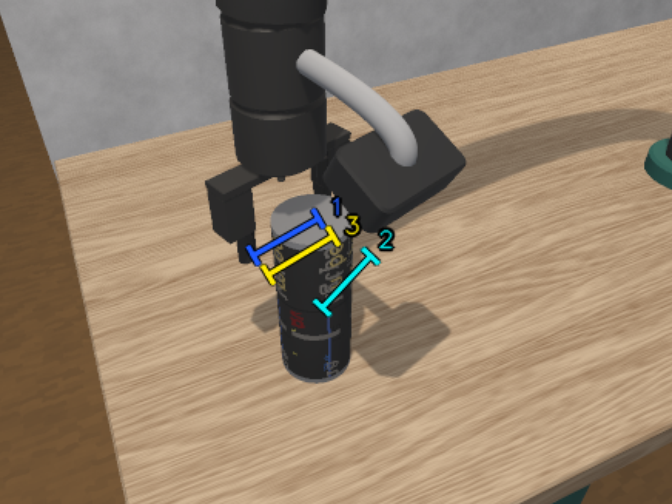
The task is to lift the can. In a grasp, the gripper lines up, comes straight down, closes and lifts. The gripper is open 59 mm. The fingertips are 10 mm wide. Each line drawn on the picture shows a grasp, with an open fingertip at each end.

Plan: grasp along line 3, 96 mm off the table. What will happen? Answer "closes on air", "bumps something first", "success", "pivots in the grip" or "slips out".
success
